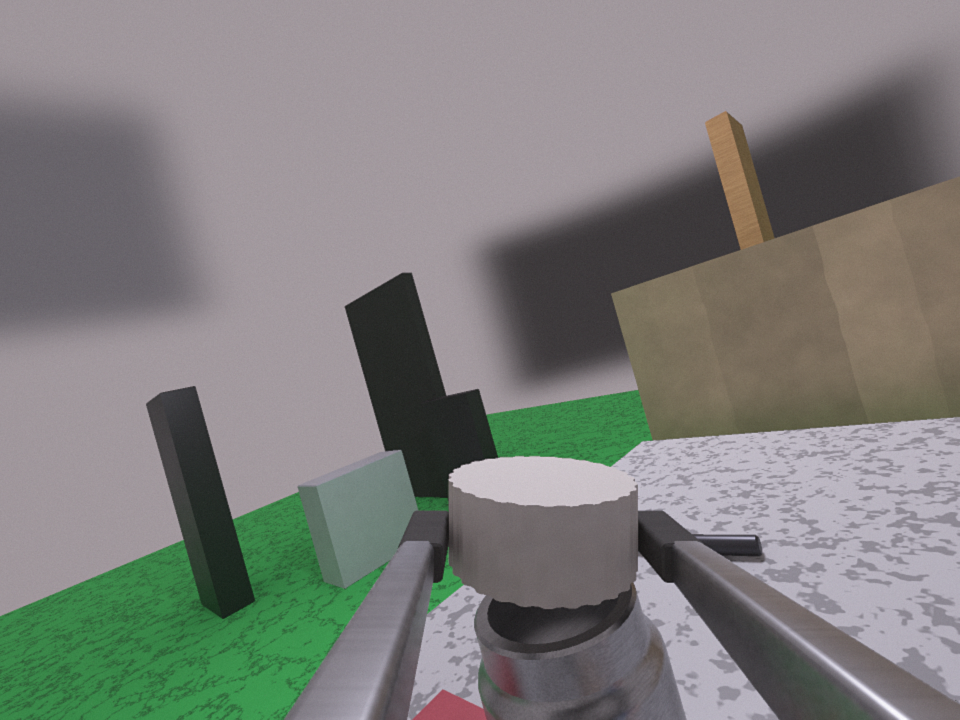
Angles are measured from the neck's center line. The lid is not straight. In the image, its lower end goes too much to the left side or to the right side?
left

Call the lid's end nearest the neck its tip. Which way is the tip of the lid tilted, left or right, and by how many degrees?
Left, 16 degrees
